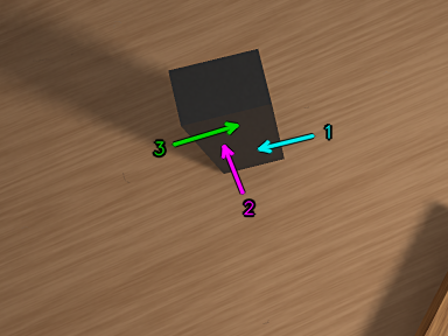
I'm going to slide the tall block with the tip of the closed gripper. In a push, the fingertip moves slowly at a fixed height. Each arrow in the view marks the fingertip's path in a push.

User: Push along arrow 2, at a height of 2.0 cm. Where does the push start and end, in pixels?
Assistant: From (242, 192) to (224, 146)

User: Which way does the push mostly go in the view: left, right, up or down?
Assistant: up

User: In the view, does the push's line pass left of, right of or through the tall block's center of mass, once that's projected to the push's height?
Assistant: Left of it

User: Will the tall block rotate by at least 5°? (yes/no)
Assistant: yes
